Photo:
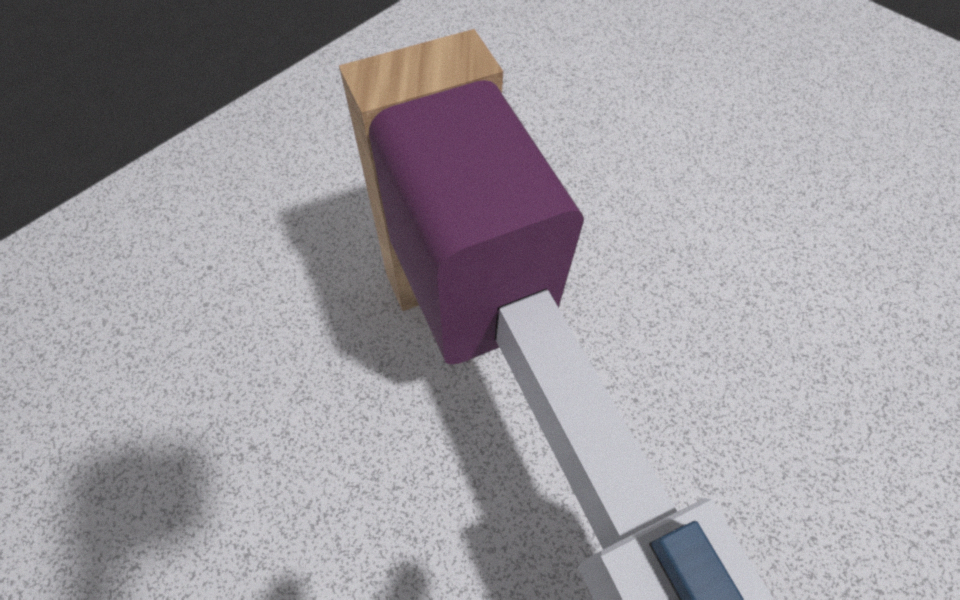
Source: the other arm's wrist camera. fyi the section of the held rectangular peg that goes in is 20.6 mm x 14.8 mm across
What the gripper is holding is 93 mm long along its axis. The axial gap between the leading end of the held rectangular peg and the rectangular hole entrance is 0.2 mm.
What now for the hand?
It's lined up and straight, so guide it straight in.
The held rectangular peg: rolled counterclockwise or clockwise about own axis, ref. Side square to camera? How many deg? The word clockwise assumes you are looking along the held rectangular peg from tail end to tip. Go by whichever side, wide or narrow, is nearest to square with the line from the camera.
clockwise, 17°
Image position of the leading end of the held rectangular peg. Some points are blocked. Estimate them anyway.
[520, 315]
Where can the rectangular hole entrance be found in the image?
[519, 315]
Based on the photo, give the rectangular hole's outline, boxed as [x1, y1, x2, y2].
[494, 287, 547, 340]
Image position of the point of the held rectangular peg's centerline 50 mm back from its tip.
[607, 475]
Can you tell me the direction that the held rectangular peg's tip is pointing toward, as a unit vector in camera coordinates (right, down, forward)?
[-0.41, -0.80, 0.44]
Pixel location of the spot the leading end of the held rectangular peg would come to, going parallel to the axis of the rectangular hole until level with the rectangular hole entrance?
[519, 314]
